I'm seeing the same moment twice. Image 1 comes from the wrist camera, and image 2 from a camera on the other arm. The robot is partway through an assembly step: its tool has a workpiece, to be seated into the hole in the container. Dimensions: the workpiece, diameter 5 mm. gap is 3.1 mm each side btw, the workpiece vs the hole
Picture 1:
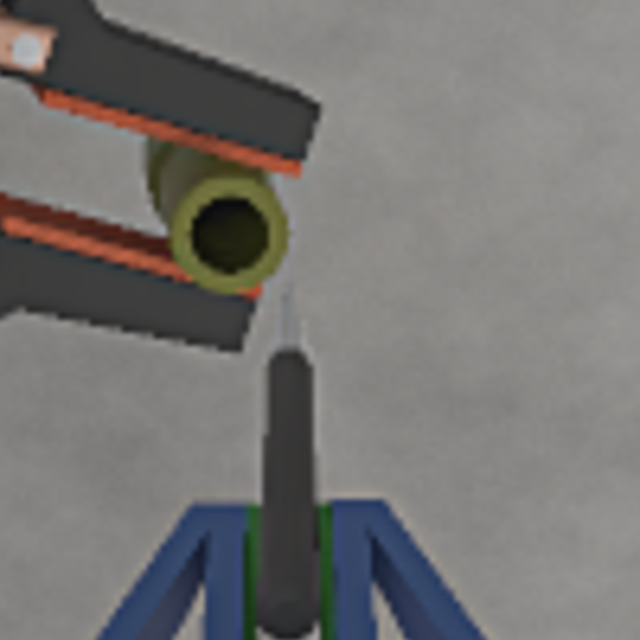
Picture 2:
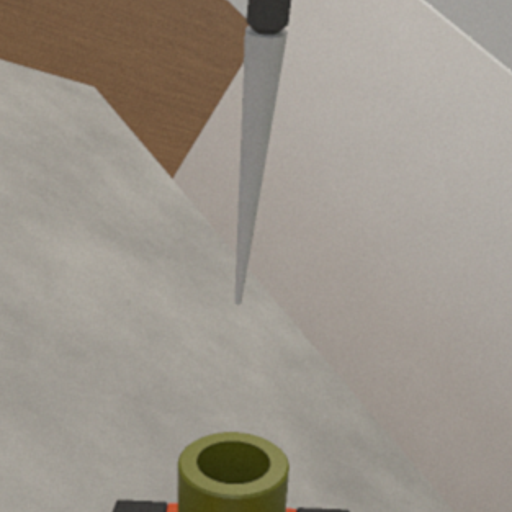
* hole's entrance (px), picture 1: (229, 235)
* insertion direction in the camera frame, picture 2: [0.03, 0.82, 0.58]
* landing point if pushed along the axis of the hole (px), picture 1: (273, 246)
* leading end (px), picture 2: (237, 302)

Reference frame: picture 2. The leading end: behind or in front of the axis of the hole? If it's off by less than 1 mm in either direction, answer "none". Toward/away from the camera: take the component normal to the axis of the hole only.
behind
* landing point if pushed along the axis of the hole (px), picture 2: (232, 438)
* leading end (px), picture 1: (290, 283)

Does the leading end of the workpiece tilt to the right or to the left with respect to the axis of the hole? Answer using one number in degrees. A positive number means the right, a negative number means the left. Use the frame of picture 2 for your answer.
-3

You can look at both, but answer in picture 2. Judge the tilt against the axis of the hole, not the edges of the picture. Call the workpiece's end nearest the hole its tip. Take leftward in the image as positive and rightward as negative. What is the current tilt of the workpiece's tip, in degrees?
3°
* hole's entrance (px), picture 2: (233, 461)
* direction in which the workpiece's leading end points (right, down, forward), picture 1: [0.02, -0.16, 0.99]

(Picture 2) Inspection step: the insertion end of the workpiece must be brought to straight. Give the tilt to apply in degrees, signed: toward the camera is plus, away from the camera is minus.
5°

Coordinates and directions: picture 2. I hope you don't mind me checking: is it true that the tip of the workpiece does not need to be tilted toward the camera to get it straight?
No
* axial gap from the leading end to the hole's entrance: 23.6 mm

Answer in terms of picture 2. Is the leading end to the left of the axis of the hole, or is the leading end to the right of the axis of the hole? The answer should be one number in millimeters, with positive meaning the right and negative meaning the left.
-0.2
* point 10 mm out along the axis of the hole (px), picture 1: (235, 249)
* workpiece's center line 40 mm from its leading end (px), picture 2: (268, 10)
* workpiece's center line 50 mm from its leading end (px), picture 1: (289, 400)
